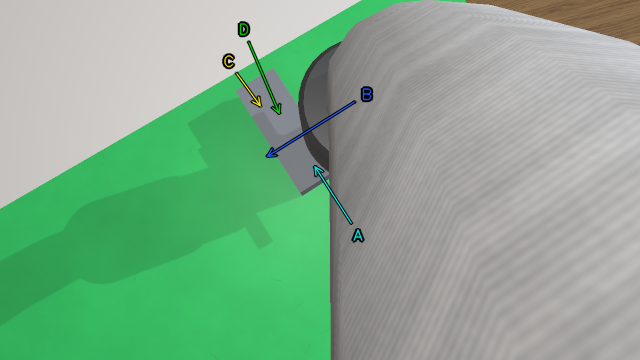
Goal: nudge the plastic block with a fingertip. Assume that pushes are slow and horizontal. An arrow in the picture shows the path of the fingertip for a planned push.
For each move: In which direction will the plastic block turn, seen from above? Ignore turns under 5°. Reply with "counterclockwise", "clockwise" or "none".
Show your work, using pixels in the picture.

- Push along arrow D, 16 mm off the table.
Center of mass: (288, 134)
Path: (248, 41) to (279, 113)
The line of the push goes through the center of mass.
That leaves almost no lever to turn it.
Answer: none
